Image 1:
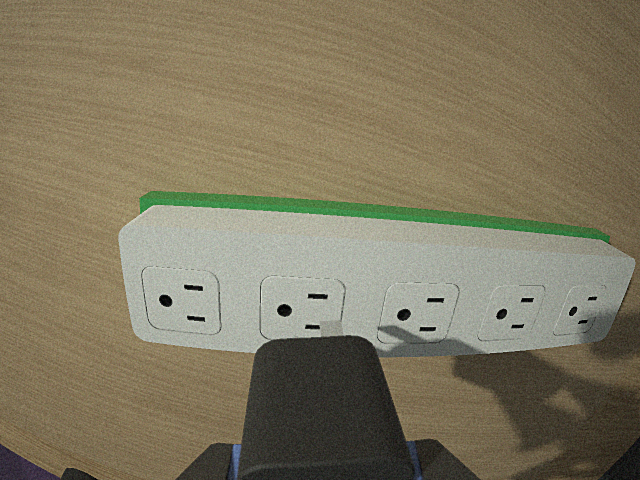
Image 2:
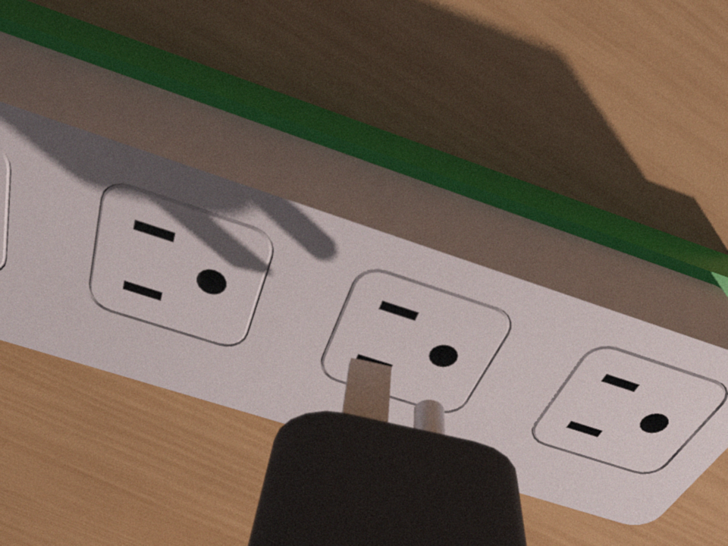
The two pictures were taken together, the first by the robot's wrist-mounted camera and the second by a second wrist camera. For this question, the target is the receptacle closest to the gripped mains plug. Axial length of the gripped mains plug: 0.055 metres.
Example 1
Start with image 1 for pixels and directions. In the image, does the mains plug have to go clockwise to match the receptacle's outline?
Yes.
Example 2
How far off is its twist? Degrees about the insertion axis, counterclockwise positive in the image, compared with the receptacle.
+6
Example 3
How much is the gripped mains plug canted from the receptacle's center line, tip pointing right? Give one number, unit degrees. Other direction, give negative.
0
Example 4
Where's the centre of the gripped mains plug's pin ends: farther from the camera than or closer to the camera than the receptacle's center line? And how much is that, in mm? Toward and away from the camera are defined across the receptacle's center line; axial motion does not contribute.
1.0 mm farther
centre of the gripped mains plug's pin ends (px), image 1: [313, 340]
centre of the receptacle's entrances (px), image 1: [301, 311]
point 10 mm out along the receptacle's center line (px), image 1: [301, 327]
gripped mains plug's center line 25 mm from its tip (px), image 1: [318, 395]
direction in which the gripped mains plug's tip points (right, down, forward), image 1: [-0.06, -0.32, 0.95]
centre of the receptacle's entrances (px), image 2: [412, 346]
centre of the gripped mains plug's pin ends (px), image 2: [392, 400]
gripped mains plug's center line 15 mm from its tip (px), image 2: [388, 479]
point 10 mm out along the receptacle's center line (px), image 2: [412, 384]
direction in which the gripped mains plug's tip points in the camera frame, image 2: [0.08, -0.57, 0.82]
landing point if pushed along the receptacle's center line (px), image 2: [395, 337]
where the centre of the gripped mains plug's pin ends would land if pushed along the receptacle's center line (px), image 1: [311, 313]
